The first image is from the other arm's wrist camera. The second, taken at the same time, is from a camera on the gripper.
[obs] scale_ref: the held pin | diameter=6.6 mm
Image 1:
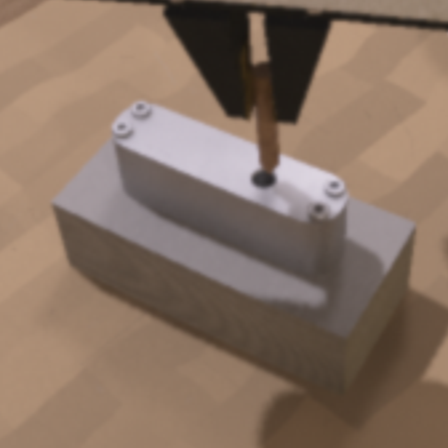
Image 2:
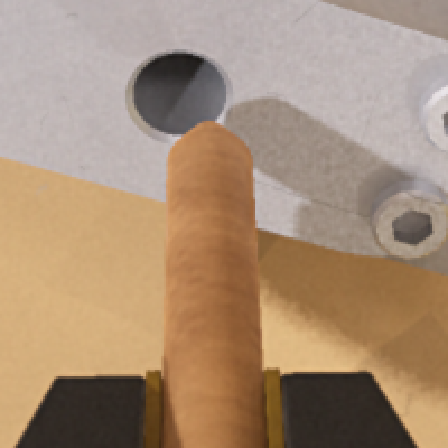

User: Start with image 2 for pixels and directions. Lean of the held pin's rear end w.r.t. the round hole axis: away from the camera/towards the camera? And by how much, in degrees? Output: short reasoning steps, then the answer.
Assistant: If it were straight, the held pin would be seen about 30° from end-on
It's seen about 34° from end-on
Its rear end leans 34 - 30 = 4° away from the camera, so its leading end points towards the camera
Answer: Away, 4°
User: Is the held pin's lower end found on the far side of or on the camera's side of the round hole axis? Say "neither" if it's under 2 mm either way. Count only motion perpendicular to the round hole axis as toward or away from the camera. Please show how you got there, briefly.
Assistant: Image 2: leading end at (209, 135), round hole at (179, 98)
Image 1: leading end at (270, 169), round hole at (263, 178)
Let g be the gap along the axis, d the offset away from image 2's camera, and s the offset to the right in image 2
s ≈ 2.3 mm
In image 2 it looks 2.9 mm out along the axis: 0.48 g + 0.88 d - 0.02 s = 2.9
In image 1 it looks 2.6 mm out along the axis: 0.67 g - 0.72 d - 0.17 s = 2.6
Solving: g = 5.1 mm, d = 0.6 mm
Answer: neither
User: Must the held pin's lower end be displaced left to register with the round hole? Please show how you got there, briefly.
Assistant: Leading end at (209, 135), round hole at (179, 98)
Gap along the axis ≈ 5.1 mm
Pushed straight in, it lands at (208, 103)
Its miss has a component of 28.6 px right
Scale that way ≈ 12.34 px/mm
Offset = 28.6 / 12.34 = 2.3 mm
Answer: Yes
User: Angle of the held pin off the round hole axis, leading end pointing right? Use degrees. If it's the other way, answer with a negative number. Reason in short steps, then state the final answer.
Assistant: Leading end at (209, 135)
30 mm back along its center line: (213, 396)
If it were straight, that would be at (215, 371)
The difference has a component of 2.1 px left
At about 15.61 px/mm, that's 2.1 / 15.61 = 0.1 mm
Its rear end leans asin(0.1 / 30) = 0° that way
Answer: 0
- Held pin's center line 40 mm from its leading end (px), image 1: (263, 81)
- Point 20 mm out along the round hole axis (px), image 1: (261, 134)
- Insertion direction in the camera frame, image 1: [0.01, 0.72, 0.69]
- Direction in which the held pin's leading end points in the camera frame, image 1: [0.02, 0.67, 0.74]
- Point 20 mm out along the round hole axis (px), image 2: (179, 234)
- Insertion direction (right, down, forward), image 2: [-0.02, -0.57, 0.82]
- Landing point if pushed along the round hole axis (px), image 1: (270, 180)
